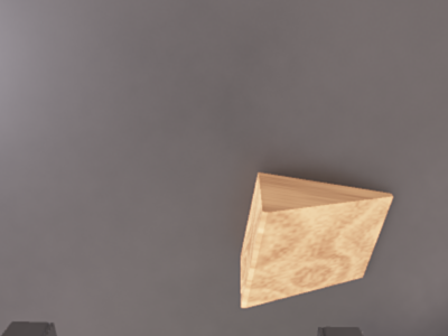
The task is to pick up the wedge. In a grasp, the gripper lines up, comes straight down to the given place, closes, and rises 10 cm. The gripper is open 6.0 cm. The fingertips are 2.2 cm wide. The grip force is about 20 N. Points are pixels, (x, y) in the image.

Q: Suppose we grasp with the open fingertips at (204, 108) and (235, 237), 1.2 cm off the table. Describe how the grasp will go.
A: A finger hits the wedge on the way in.
